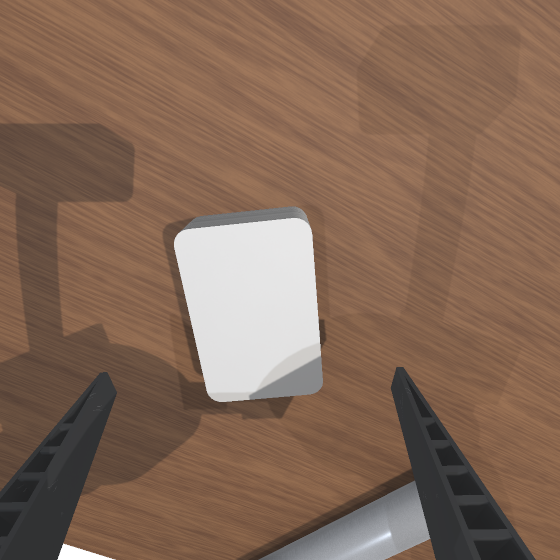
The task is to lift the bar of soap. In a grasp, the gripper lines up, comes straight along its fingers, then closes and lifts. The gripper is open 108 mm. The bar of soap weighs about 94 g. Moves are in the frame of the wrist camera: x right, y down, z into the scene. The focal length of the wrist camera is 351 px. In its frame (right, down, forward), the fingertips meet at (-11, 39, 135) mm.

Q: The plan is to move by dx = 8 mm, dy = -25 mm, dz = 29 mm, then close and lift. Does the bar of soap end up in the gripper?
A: Yes

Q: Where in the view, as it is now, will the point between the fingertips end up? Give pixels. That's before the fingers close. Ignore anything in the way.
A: (274, 308)
